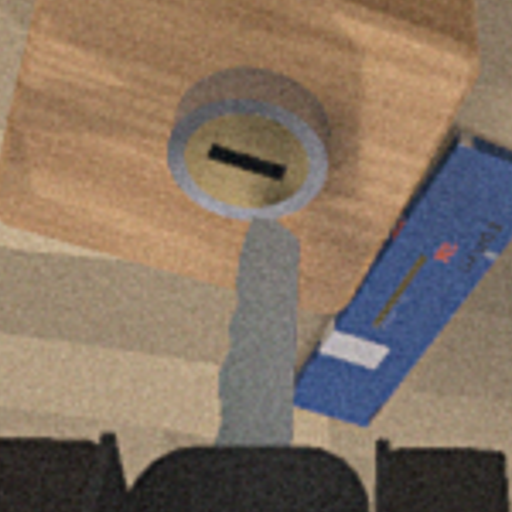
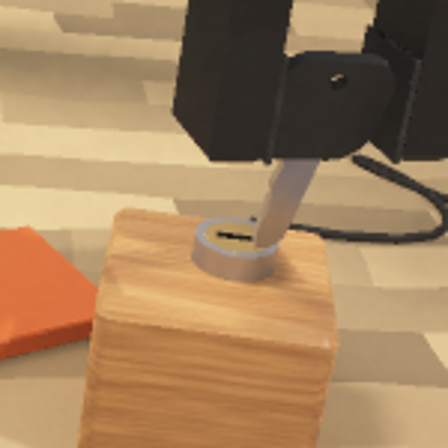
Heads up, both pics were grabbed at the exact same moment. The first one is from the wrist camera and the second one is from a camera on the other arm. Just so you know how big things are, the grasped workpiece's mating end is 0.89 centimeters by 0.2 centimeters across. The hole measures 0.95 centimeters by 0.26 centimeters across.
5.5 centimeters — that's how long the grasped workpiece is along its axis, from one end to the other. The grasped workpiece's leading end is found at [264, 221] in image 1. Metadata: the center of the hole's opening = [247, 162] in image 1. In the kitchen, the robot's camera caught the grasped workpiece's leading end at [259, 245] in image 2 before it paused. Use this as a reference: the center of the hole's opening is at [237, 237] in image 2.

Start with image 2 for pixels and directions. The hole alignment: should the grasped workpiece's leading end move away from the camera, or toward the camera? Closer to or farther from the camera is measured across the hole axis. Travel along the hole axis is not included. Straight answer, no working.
away

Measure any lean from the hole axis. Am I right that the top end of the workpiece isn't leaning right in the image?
No

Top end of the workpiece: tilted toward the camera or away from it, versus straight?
Toward

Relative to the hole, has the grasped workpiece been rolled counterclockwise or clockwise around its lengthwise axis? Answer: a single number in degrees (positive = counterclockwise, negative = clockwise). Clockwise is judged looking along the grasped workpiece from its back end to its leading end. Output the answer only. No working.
+21
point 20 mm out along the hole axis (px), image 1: [225, 284]
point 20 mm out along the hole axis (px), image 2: [251, 156]
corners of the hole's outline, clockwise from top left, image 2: [216, 231], [258, 237], [258, 242], [216, 236]
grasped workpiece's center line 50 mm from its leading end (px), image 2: [337, 75]
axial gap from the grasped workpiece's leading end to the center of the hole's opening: 2.1 mm
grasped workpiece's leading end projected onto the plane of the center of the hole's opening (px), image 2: [257, 253]
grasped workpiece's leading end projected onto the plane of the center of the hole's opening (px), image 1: [266, 209]

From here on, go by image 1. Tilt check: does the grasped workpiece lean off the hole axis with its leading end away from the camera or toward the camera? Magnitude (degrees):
toward, 20 degrees

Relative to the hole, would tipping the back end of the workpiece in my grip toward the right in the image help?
No

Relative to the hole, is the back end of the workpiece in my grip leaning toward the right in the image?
Yes
